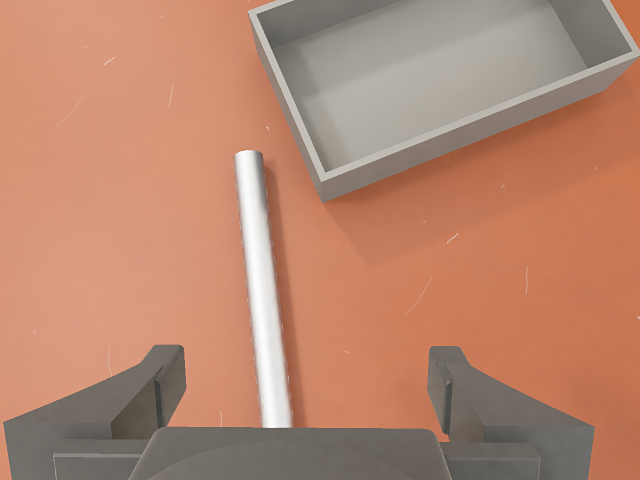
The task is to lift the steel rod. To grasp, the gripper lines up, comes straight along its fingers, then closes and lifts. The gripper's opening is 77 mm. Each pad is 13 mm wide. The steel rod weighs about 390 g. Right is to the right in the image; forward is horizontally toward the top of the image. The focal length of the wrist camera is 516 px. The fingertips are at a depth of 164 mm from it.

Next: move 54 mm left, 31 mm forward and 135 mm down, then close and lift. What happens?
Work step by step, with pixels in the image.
Open fingertips: (158, 305) and (289, 306)
Their height above the table: 6 mm
Way in: clear.
The fingers overlap it by 16 mm from their tips.
Width at the pads: 19 mm
Once gripped, the pads press on it head-on.
Weight: about 390 g
Center of mass: (264, 305)
The pads can hold that.
Answer: It's held firmly, and lifts cleanly.

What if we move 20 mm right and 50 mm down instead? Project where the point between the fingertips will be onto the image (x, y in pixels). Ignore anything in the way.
(359, 364)

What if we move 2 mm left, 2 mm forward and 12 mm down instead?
(302, 361)
